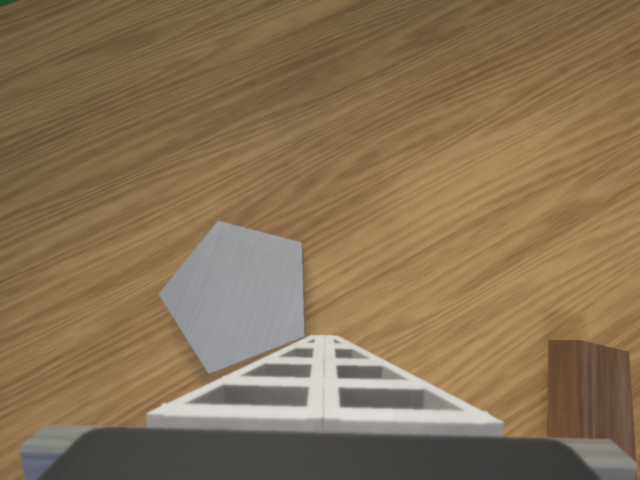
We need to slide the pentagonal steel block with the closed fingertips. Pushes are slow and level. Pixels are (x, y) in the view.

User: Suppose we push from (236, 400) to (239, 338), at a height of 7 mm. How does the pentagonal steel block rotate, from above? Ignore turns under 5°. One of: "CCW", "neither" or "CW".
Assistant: neither
